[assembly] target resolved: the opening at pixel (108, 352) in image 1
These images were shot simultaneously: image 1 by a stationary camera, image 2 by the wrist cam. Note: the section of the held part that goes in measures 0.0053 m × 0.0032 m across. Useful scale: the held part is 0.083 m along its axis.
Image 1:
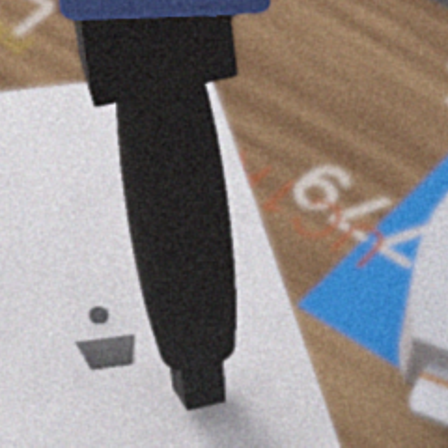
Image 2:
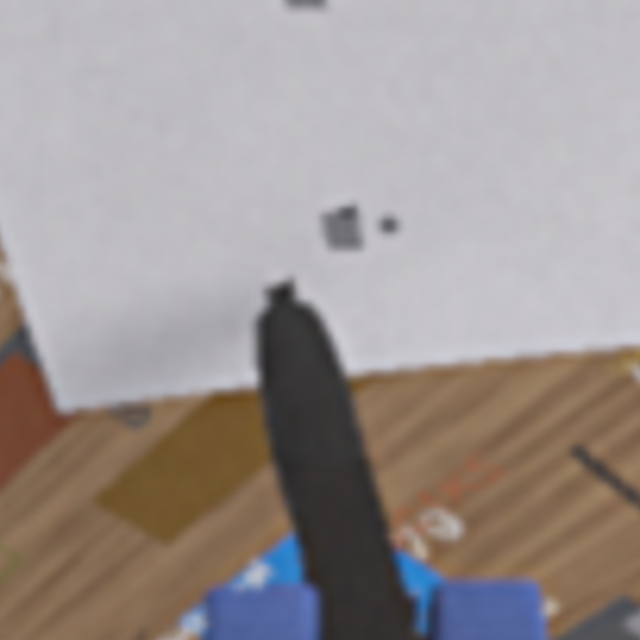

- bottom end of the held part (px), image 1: (202, 395)
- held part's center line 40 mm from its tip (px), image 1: (158, 72)
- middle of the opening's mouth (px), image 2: (342, 229)
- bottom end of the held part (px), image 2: (281, 300)
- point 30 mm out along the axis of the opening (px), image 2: (356, 425)
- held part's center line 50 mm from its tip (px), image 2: (353, 597)
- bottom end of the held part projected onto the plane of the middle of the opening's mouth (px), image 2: (281, 296)
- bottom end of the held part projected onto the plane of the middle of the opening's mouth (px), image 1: (202, 400)
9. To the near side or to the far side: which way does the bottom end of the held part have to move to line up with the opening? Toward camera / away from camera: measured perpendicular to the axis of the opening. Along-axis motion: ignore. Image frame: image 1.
far side
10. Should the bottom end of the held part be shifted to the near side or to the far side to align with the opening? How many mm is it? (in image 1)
far side, 4.7 mm
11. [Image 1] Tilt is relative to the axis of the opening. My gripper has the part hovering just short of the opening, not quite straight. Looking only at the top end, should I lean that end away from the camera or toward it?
Toward the camera.
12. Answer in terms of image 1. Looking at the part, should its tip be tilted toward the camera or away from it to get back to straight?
away
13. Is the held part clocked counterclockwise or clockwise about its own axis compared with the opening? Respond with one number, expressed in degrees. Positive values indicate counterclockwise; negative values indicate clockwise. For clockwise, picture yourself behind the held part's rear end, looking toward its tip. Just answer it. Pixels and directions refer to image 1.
-1
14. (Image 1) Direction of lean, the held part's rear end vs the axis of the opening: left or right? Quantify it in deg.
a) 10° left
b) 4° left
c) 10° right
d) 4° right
a
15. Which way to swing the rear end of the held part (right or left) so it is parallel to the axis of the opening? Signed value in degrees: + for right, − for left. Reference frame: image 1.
10
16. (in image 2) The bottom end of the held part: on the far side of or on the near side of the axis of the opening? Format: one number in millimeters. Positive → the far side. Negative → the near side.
8.3
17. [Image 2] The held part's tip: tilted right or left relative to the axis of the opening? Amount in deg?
left, 6°
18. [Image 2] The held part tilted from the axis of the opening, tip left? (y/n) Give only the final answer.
yes
